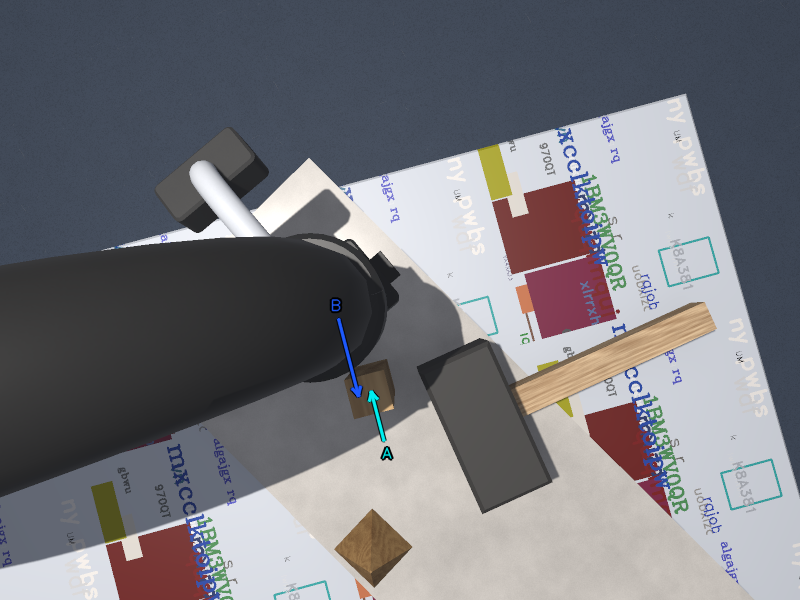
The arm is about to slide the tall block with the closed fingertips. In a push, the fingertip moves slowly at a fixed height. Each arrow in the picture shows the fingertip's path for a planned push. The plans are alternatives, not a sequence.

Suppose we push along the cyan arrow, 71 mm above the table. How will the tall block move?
It starts to tip over.

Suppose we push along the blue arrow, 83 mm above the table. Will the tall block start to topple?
Yes.
